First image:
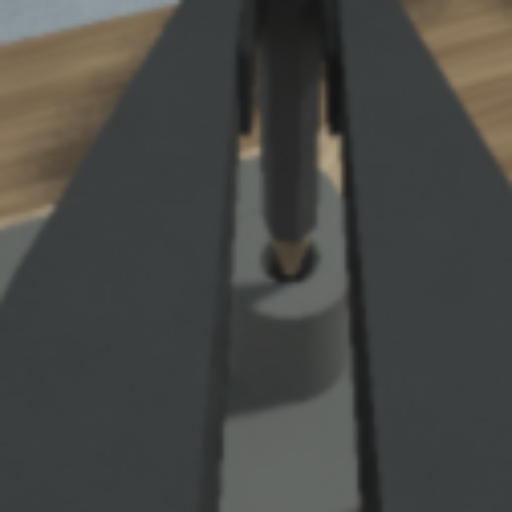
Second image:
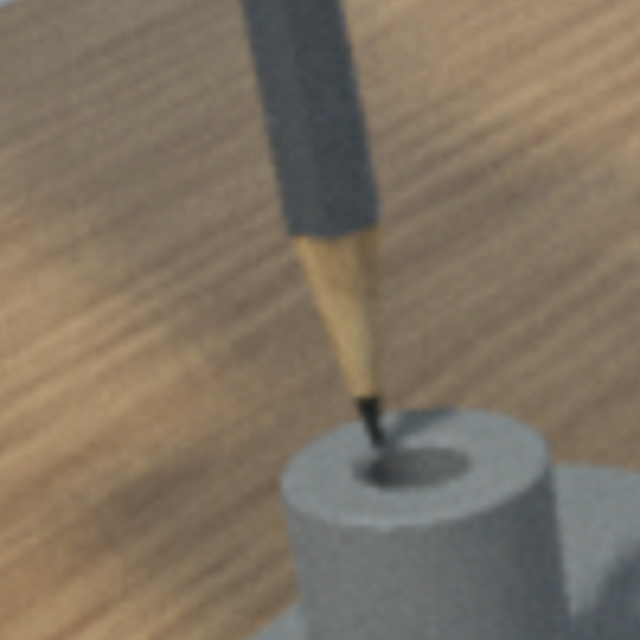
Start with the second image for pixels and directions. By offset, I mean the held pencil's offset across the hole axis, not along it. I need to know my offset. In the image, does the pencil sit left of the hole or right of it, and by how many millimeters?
Left of it, 3 mm
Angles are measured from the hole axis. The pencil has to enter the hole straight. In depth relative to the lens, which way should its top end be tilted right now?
Toward the lens
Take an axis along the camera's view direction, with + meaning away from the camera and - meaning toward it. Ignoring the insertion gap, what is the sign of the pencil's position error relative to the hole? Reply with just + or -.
+
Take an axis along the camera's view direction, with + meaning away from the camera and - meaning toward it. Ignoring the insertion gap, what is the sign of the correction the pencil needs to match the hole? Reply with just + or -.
-
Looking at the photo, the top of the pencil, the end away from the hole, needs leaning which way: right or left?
right
